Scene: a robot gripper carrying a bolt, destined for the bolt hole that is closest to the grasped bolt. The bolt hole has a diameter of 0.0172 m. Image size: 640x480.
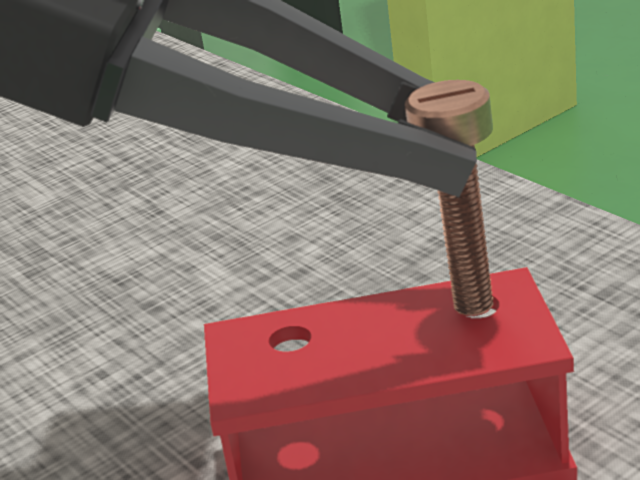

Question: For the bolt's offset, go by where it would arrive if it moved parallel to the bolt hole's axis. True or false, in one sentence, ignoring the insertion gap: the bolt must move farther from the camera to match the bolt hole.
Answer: True, it must move farther from the camera.
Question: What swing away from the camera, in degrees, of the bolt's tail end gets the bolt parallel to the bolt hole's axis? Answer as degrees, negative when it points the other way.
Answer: -1.1
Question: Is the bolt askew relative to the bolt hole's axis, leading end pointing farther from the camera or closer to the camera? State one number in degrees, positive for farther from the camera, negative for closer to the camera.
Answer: -1.1
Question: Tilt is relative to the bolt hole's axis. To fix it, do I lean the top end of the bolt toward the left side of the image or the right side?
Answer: Right side
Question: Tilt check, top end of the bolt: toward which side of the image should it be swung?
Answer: Right
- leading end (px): (473, 306)
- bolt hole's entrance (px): (477, 305)
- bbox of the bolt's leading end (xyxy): [455, 296, 492, 316]
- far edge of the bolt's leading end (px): (473, 296)
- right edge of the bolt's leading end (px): (492, 304)
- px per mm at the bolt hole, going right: 2.5
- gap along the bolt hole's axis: 2 mm
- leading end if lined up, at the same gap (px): (477, 300)
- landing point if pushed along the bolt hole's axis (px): (474, 310)
